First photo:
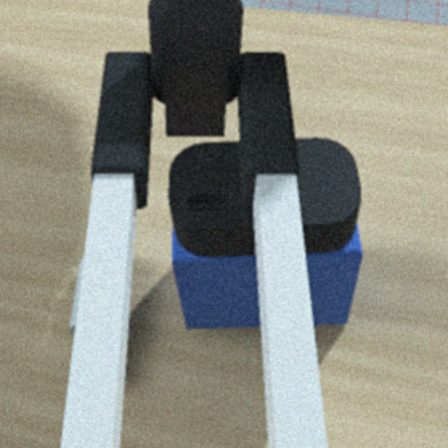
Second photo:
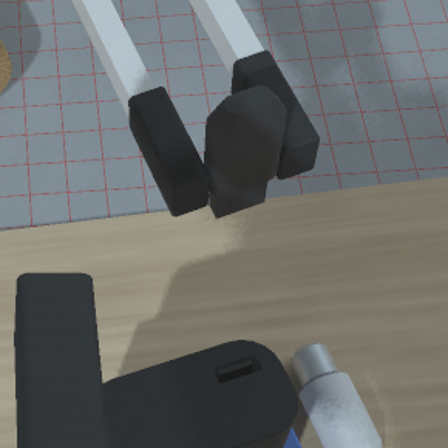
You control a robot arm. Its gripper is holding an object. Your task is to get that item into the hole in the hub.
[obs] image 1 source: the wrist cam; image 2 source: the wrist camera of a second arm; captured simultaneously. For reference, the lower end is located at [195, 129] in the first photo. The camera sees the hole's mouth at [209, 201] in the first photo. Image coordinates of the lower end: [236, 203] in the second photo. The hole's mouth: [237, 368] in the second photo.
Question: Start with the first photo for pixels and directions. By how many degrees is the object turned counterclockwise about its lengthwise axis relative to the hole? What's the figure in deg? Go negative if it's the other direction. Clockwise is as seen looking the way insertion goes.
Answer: 0

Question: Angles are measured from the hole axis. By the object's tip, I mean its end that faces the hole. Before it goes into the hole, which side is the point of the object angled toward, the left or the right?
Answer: It's angled toward the left.

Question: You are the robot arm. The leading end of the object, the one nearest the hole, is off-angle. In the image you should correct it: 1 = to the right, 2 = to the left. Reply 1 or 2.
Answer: 1

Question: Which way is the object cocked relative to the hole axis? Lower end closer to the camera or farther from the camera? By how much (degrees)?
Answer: 1° closer

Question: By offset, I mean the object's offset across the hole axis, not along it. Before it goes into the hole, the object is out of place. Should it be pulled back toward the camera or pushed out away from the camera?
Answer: Pushed out
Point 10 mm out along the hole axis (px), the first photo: [206, 182]
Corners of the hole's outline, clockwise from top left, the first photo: [186, 194], [230, 193], [231, 208], [186, 210]
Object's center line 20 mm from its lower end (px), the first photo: [195, 62]
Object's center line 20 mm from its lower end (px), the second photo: [242, 154]
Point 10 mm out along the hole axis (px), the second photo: [242, 351]
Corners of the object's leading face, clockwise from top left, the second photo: [208, 204], [257, 187], [265, 202], [216, 219]
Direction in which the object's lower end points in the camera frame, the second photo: [0.13, 0.47, 0.87]
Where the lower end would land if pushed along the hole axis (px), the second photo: [212, 321]
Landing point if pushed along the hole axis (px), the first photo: [211, 253]

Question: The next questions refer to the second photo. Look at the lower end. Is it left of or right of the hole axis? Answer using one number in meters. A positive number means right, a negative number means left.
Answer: -0.0091

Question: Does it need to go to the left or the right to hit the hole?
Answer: right
